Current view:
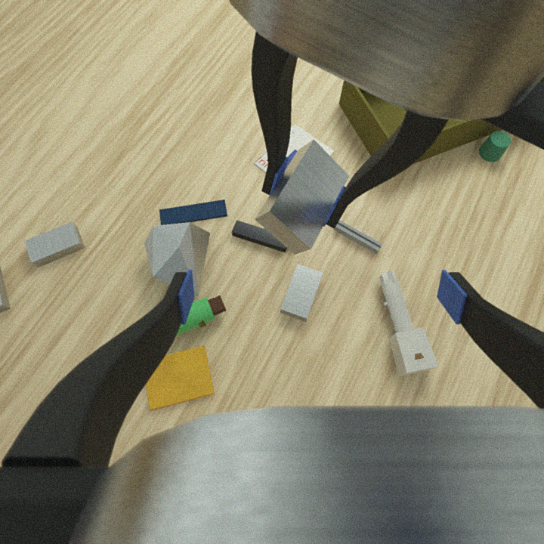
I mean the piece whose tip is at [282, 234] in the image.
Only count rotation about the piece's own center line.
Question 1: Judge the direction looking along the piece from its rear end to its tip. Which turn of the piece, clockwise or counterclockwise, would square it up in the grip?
Clockwise
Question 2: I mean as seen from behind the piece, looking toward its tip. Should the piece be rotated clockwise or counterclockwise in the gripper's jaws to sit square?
Clockwise
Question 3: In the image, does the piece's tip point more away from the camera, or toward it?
Toward
